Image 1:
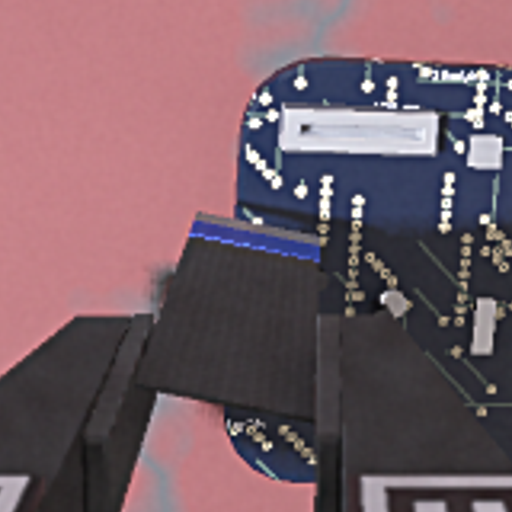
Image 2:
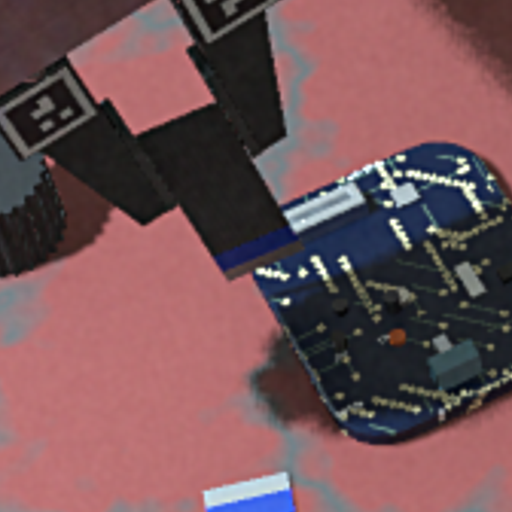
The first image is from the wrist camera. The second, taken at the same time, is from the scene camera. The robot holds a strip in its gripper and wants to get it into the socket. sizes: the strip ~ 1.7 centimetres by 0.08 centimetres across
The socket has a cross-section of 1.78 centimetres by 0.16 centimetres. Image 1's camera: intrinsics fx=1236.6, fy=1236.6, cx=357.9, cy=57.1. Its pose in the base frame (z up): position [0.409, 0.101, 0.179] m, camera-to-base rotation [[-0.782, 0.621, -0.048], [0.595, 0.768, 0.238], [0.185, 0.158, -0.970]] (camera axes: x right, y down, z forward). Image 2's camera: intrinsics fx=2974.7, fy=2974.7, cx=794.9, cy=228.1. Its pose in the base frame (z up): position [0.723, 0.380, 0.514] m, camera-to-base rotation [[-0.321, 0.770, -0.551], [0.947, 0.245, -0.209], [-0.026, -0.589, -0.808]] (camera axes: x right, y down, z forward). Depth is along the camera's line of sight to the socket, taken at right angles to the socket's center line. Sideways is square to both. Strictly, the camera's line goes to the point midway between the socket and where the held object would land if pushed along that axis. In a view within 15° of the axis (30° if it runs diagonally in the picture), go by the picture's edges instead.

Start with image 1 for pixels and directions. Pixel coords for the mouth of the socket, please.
[362, 133]
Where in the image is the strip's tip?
[257, 226]
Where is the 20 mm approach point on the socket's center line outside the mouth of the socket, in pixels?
[392, 167]
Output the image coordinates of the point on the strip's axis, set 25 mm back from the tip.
[246, 289]
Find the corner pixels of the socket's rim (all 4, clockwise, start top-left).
[300, 125], [423, 130], [422, 140], [300, 136]
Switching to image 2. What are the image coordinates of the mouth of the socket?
[311, 211]
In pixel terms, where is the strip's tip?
[266, 264]
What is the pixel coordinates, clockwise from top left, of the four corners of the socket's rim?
[271, 226], [348, 191], [351, 196], [274, 231]
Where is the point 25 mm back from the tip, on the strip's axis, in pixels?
[227, 201]
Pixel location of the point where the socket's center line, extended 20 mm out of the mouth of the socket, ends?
[296, 153]
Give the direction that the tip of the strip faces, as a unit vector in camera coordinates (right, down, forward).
[0.16, 0.51, 0.85]
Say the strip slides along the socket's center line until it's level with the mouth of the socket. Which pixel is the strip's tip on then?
[270, 281]
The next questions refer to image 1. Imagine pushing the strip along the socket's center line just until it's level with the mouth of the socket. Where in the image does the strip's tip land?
[253, 214]
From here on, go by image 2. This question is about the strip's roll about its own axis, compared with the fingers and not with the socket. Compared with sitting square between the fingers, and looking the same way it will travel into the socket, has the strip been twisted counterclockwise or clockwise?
clockwise
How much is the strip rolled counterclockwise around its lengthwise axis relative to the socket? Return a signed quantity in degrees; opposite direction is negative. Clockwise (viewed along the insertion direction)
-8
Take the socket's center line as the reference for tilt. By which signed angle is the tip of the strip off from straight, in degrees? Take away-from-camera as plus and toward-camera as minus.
+2°
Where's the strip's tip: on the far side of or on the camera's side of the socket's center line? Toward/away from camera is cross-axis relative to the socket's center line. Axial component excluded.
Camera's side
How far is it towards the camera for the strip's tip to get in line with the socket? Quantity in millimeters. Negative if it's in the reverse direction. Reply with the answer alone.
-14.9
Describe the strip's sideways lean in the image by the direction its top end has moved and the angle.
Left, 9°
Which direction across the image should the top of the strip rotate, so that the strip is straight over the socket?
Right
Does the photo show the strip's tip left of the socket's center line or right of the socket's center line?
Left
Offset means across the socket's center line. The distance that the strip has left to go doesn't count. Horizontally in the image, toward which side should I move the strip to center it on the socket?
The right.
